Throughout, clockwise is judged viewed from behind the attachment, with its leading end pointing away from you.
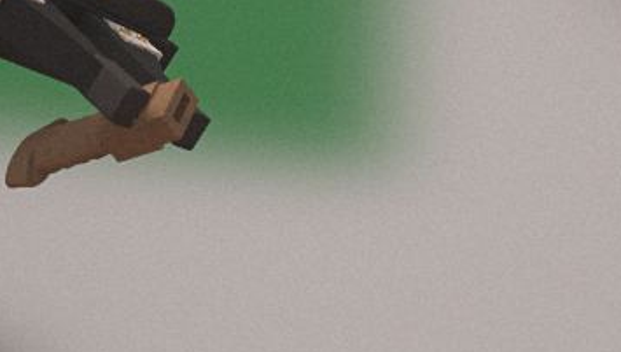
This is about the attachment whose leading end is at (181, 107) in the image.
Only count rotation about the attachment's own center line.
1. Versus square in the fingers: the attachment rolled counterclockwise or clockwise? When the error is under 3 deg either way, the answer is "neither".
Counterclockwise
